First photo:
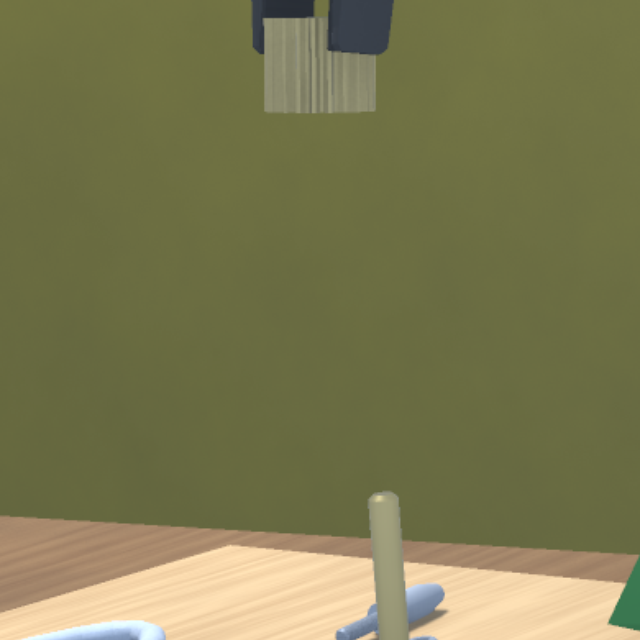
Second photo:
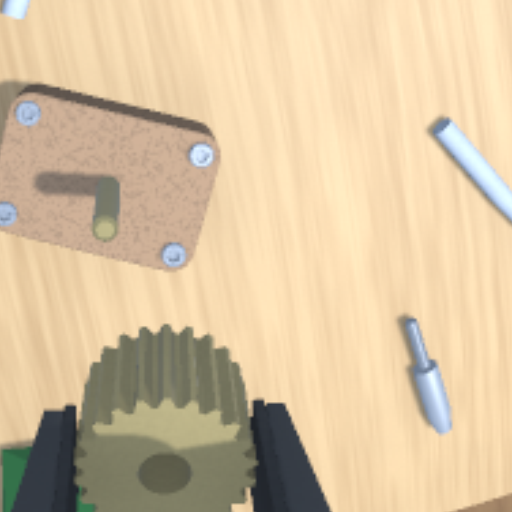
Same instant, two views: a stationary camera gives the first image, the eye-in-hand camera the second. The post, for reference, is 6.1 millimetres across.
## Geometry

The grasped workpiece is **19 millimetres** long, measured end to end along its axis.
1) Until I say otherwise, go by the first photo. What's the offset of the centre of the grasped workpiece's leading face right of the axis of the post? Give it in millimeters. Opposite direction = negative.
-6.4
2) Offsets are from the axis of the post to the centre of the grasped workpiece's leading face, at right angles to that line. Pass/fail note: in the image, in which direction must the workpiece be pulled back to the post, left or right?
Right
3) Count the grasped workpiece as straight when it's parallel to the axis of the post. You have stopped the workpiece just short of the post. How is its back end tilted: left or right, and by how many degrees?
Right, 4°
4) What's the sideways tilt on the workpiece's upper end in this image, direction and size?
Right, 4°
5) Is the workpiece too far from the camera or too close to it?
Too far from the camera, by 8.2 mm.
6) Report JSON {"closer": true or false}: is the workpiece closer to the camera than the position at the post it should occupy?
{"closer": false}
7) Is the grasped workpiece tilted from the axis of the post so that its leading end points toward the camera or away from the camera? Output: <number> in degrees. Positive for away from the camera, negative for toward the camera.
-1
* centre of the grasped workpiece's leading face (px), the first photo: x=320, y=111
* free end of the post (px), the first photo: x=382, y=493
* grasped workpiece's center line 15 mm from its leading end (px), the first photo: x=319, y=36
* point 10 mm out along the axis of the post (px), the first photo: x=379, y=444
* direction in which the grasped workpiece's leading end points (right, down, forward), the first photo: [0.00, 1.00, 0.04]
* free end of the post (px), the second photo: x=104, y=230
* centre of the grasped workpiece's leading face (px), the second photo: x=164, y=393
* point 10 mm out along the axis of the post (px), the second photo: x=103, y=244
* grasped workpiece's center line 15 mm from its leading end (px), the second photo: x=164, y=455
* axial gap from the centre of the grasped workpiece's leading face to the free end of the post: 77.6 mm
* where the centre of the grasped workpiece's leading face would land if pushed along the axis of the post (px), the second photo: x=151, y=227
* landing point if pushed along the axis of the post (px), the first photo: x=350, y=489
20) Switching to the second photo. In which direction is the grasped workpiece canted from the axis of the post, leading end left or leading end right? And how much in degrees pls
right, 2 degrees
